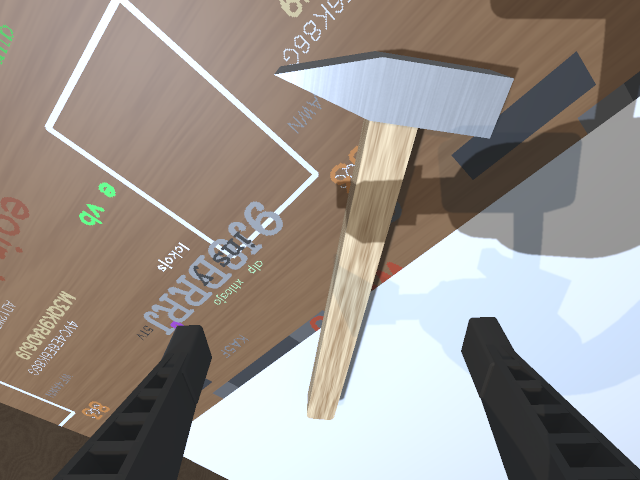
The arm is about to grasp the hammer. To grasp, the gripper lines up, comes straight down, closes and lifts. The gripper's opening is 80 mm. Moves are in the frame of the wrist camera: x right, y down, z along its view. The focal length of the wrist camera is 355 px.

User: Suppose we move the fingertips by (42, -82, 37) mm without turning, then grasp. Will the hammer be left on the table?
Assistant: Yes

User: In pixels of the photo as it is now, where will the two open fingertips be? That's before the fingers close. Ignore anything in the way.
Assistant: (336, 120) and (530, 112)

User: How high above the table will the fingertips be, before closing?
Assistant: 33 mm
